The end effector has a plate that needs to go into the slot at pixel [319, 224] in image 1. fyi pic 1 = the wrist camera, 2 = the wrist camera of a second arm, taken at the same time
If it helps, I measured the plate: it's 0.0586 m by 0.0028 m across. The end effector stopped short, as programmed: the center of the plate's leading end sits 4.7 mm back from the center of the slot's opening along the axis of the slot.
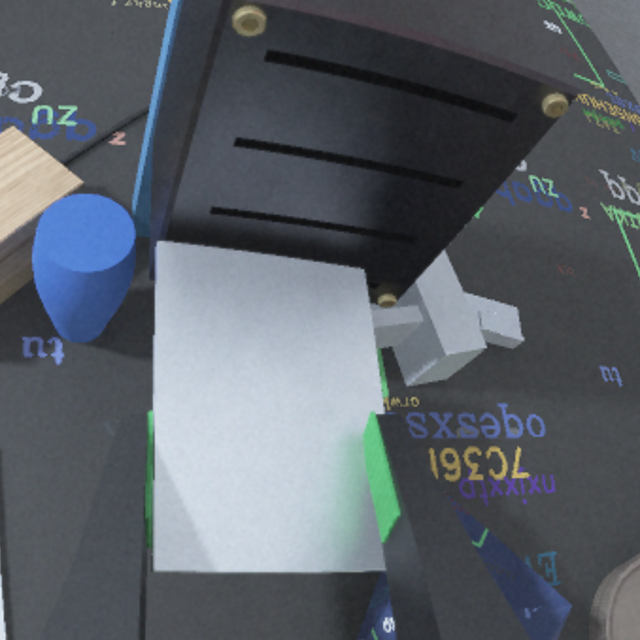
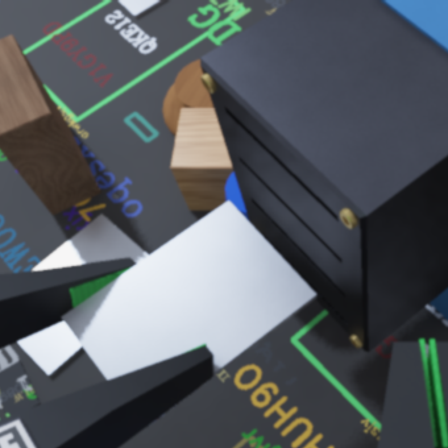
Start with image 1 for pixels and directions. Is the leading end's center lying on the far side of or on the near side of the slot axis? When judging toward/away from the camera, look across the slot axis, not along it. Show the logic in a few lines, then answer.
Image 1: leading end at (264,256), slot at (319,224)
Image 2: leading end at (271,247), slot at (296,245)
Let g be the gap along the axis, d the offset away from image 1's camera, and s the offset to the right in image 1
s ≈ -15.5 mm
In image 1 it looks 6.7 mm out along the axis: 0.81 g + 0.59 d + 0.03 s = 6.7
In image 2 it looks -5.3 mm across the axis (down is positive): 0.78 d + 0.63 s = -5.3
Solving: g = 4.7 mm, d = 5.7 mm
Answer: far side

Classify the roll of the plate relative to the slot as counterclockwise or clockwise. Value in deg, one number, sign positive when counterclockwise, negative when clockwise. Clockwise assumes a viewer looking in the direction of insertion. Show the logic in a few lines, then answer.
Across its leading end, its midline runs from (156,243) to (361,271)
Matched to the slot, that would run from (156,245) to (363,269)
So it's rolled about 2° clockwise
Answer: -2

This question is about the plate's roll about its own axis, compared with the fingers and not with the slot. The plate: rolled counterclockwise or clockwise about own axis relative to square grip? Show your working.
Across its leading end, its midline runs from (156,243) to (361,271)
Square in the fingers, that would run from (155,255) to (369,260)
So it's rolled about 12° clockwise
Answer: clockwise

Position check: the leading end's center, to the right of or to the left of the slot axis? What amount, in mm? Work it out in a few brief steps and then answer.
Leading end at (264,256), slot at (319,224)
Gap along the axis ≈ 4.7 mm
Pushed straight in, it lands at (263,242)
Its miss has a component of 57.7 px left
Scale that way ≈ 3.71 px/mm
Offset = 57.7 / 3.71 = 15.6 mm
Answer: left, 15.6 mm
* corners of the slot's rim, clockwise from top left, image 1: (211,206), (418,237), (413,243), (208,213)
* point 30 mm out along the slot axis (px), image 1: (332,323)
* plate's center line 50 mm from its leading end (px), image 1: (276,433)
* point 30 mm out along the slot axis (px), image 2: (235,290)
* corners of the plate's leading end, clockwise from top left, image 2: (229,200), (316,294), (317,297), (230,204)
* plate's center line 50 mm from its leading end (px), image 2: (172,320)
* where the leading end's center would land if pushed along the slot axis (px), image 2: (280,240)

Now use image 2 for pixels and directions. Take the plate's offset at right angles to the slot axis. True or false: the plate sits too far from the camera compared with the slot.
True
